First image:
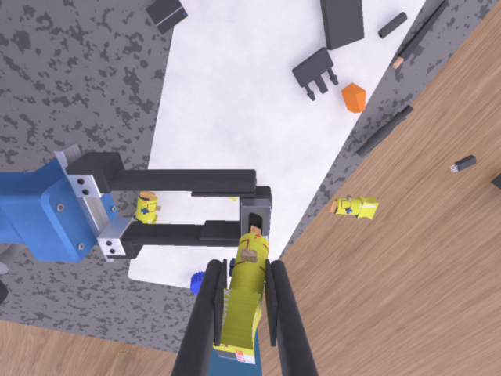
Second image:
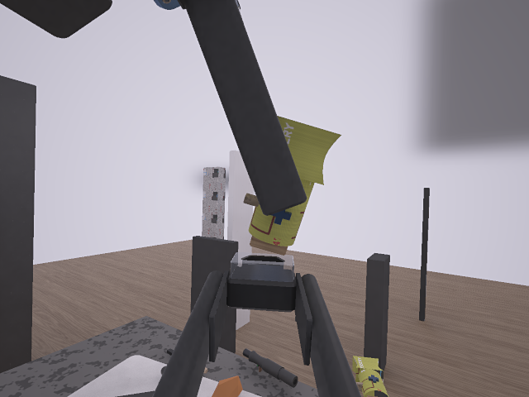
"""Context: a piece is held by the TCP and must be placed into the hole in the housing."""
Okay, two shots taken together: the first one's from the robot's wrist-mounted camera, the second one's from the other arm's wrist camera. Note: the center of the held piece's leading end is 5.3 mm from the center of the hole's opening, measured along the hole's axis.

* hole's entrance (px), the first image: [255, 226]
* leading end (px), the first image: [256, 234]
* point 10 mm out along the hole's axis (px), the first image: [255, 237]
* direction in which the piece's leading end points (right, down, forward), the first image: [0.17, -0.72, 0.67]
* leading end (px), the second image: [267, 248]
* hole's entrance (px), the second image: [263, 258]
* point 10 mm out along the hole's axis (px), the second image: [264, 239]
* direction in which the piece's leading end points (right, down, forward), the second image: [-0.27, 0.92, 0.27]
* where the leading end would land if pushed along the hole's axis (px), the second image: [266, 258]
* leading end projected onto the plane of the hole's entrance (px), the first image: [256, 228]
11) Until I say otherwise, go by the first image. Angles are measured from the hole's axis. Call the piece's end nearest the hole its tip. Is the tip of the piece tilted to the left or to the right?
The tip is tilted to the right.
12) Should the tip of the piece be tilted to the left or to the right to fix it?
The tip should be tilted to the left.
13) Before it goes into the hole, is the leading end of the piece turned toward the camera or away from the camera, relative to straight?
toward
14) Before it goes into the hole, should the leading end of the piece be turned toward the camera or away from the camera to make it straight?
away
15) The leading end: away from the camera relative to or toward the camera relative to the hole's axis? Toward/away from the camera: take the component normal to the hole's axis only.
away
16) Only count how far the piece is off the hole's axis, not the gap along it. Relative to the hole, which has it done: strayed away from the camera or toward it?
away
